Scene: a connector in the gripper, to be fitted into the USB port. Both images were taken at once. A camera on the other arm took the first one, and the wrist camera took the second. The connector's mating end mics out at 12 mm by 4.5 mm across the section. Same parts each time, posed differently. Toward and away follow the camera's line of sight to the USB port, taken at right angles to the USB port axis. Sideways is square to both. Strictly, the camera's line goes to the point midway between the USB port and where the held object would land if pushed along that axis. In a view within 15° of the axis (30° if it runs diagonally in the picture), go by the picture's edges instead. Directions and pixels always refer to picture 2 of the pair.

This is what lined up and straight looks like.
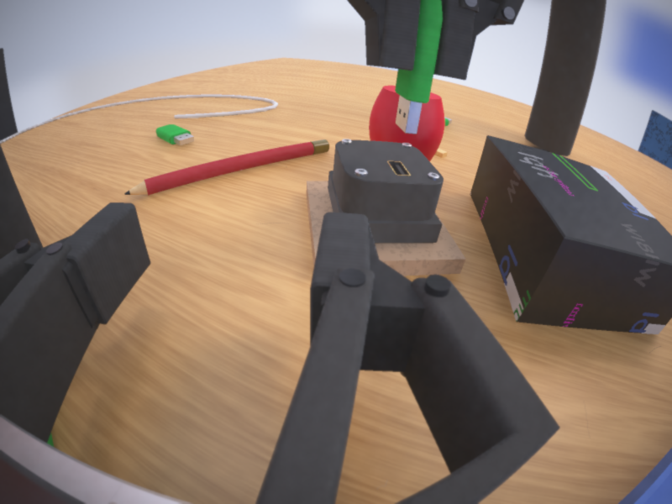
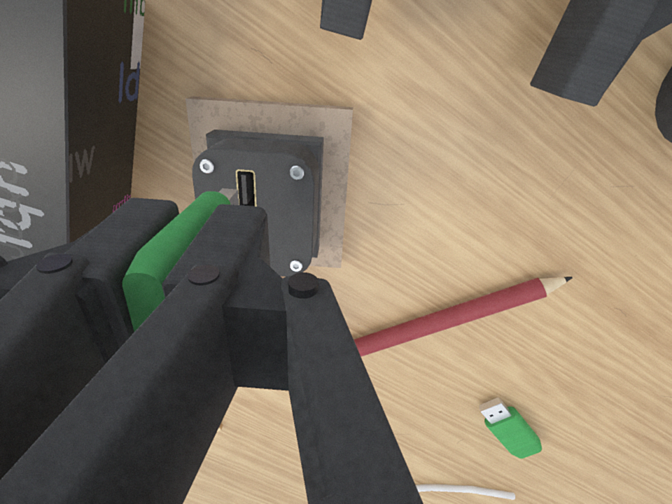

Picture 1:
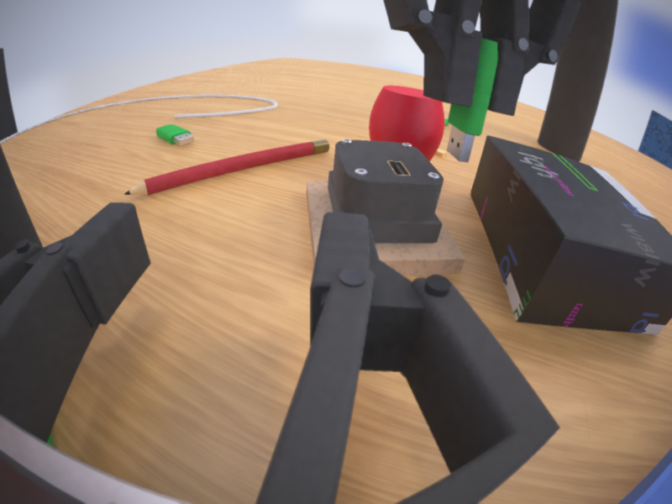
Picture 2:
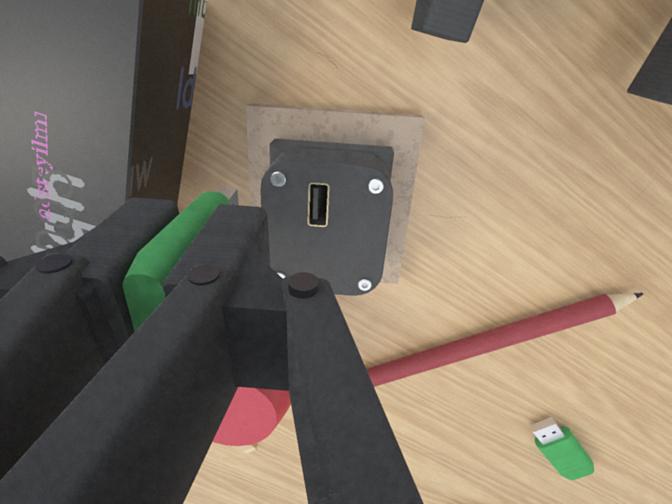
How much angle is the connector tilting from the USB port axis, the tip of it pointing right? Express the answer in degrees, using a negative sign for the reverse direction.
-1
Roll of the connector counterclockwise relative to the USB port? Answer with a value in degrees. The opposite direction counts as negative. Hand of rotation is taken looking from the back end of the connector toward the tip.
0
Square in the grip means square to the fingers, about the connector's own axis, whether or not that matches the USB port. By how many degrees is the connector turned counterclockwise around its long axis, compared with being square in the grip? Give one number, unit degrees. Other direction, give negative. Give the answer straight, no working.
0
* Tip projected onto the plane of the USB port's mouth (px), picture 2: [238, 200]

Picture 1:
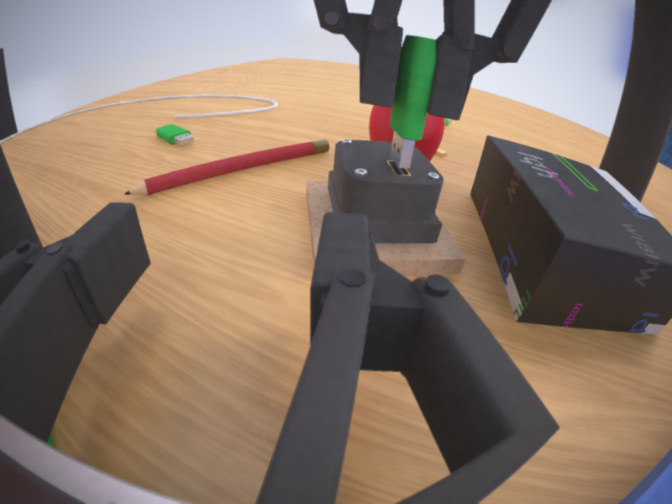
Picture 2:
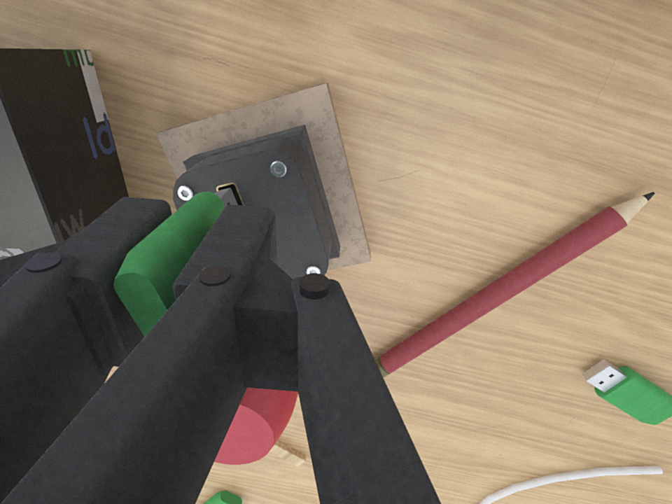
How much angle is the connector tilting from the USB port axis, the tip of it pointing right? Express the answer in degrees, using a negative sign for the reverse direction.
0
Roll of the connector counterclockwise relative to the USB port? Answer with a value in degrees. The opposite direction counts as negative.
0
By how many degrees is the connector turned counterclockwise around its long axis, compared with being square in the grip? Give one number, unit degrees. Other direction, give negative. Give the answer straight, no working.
+18
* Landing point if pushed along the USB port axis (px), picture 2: [234, 206]

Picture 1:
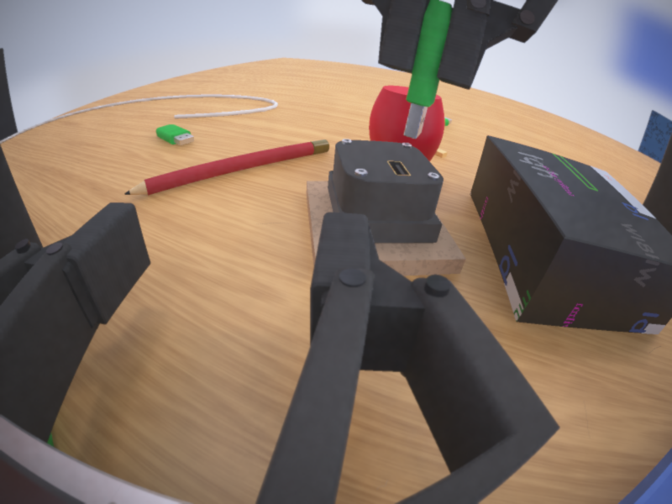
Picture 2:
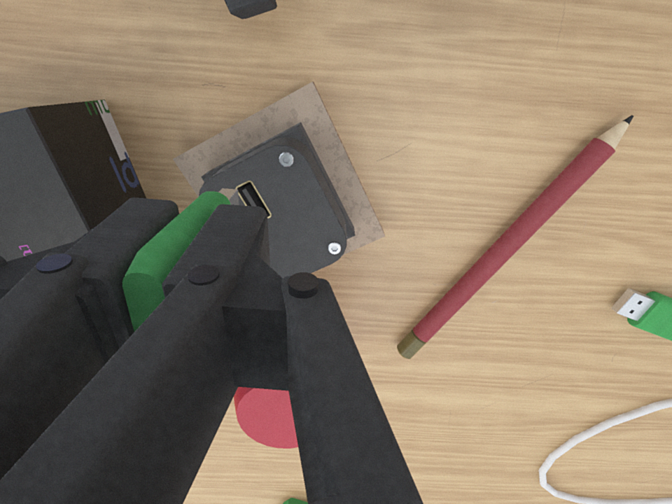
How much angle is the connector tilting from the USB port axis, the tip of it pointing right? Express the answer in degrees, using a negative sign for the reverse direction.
+3
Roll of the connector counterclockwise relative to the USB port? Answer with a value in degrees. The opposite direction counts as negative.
-30
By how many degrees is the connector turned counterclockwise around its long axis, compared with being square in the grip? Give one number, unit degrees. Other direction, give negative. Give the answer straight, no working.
0
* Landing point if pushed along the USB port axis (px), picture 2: [243, 193]

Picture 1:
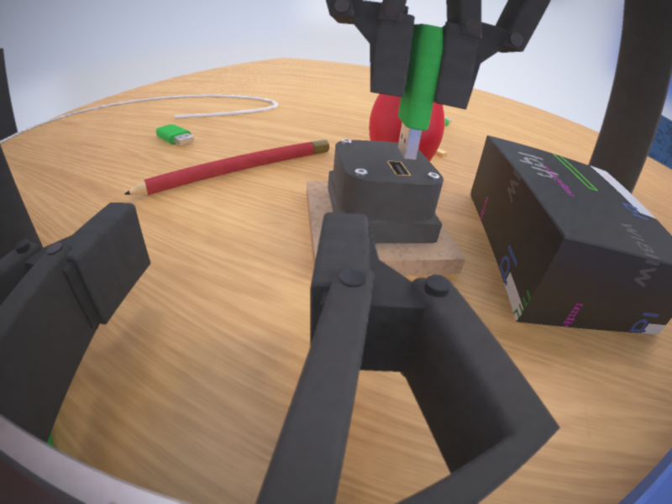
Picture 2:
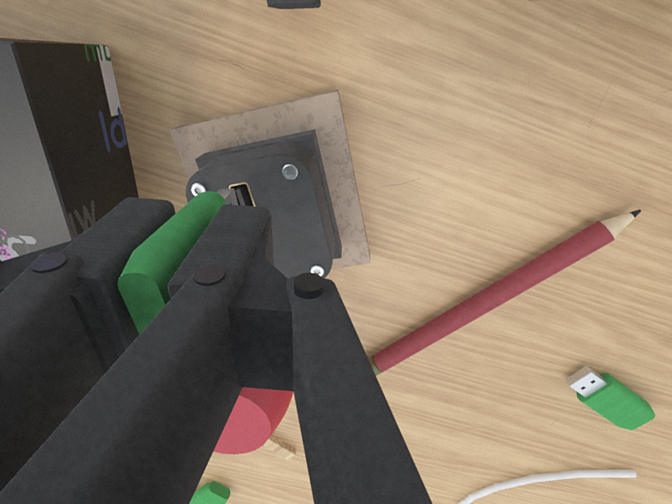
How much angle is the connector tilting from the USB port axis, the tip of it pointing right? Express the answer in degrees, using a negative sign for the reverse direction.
0
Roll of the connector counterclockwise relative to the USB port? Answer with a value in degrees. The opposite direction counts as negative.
-6
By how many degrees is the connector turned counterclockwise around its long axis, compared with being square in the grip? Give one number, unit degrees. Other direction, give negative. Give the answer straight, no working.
+10
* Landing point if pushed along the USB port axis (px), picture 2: [238, 200]
